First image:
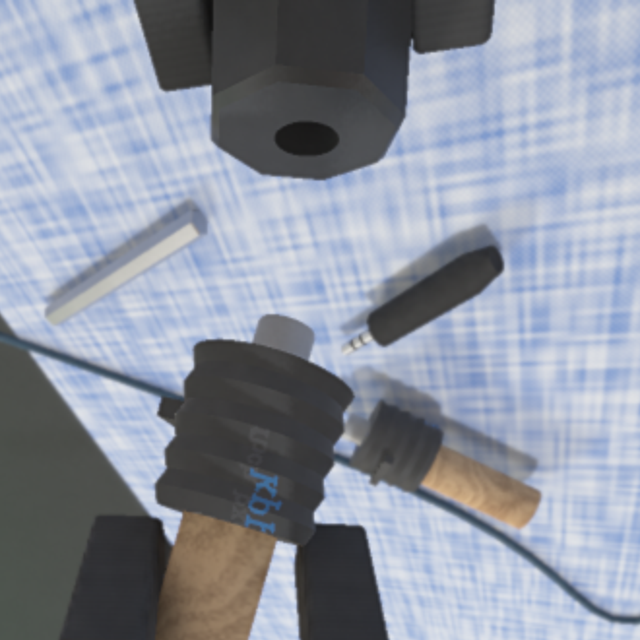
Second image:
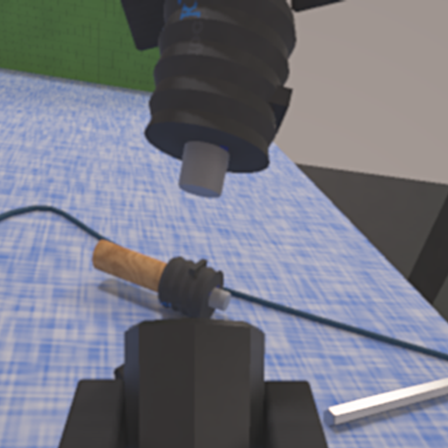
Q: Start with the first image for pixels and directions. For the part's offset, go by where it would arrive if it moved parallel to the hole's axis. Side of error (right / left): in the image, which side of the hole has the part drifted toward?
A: Left
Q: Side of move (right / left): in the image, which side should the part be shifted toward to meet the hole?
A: Right
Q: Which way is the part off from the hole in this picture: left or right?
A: left
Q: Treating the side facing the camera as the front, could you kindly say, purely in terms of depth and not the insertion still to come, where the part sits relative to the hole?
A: In front of it
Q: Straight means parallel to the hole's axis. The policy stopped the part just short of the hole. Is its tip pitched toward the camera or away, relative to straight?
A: Its tip is pitched away from the camera.
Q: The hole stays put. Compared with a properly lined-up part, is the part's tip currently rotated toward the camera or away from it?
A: The tip is rotated 7° away from the camera.
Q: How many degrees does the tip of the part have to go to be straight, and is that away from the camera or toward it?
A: 7°, toward the camera
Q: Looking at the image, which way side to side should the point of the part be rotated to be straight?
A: Left
